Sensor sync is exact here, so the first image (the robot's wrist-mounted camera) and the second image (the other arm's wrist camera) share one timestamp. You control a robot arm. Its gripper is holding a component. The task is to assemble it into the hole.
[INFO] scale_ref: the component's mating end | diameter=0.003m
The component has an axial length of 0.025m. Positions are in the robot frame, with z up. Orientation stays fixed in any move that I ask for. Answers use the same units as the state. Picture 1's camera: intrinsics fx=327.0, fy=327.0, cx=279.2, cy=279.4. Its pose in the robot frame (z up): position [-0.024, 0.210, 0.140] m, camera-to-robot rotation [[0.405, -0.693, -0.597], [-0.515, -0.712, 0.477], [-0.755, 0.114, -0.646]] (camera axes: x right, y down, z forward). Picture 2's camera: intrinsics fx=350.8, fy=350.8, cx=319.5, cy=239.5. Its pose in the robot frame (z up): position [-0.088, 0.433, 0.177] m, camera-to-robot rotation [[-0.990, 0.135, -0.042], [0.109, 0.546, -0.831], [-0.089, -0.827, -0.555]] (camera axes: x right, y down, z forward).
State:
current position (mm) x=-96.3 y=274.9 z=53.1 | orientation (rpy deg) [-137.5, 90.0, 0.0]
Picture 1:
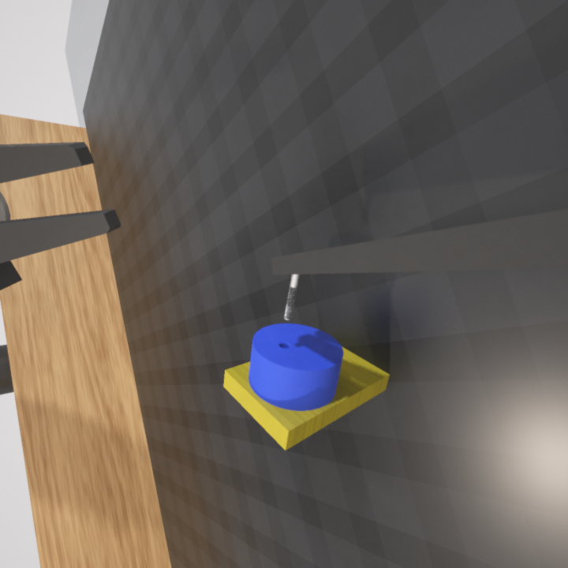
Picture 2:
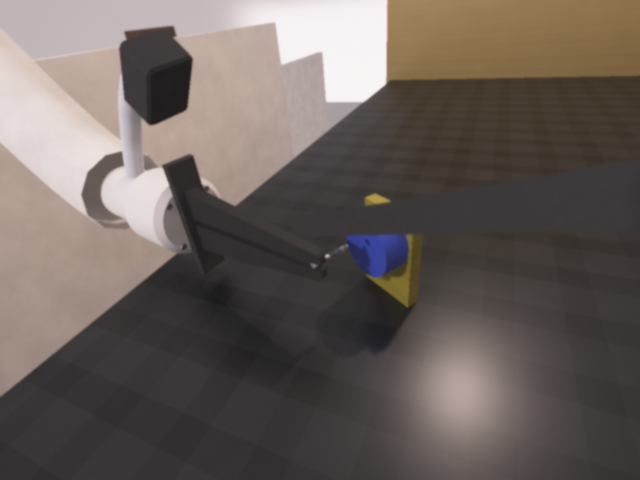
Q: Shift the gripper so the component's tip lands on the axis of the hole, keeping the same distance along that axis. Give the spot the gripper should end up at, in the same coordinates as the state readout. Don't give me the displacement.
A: x=-97.3 y=276.8 z=50.4
